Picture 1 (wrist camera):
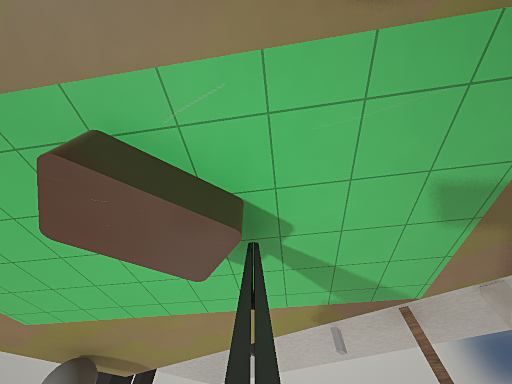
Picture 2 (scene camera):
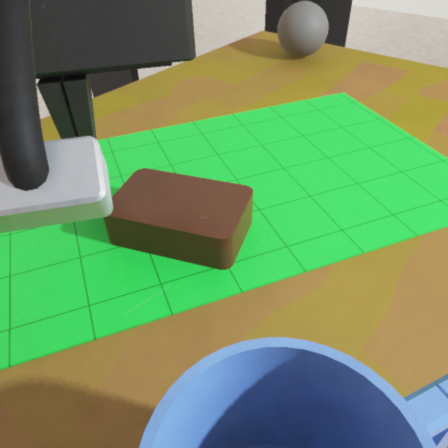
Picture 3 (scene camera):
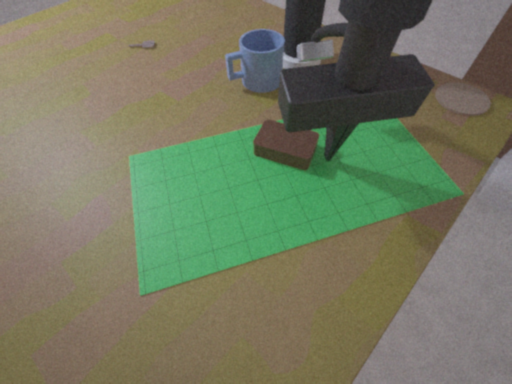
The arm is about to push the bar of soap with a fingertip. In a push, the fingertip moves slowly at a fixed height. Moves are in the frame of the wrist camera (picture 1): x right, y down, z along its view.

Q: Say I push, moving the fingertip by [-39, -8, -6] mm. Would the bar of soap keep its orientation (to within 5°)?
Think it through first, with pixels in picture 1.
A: The push goes from [253, 246] to [195, 236].
In picture 1, it goes mostly left.
The center of mass is at [153, 217]. Projected to the push's height, it's at [158, 210].
The push's line passes below the center of mass.
Pushing left, below the center of mass, turns it clockwise.
Answer: No

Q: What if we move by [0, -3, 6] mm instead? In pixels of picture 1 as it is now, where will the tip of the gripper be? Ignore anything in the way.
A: [253, 239]
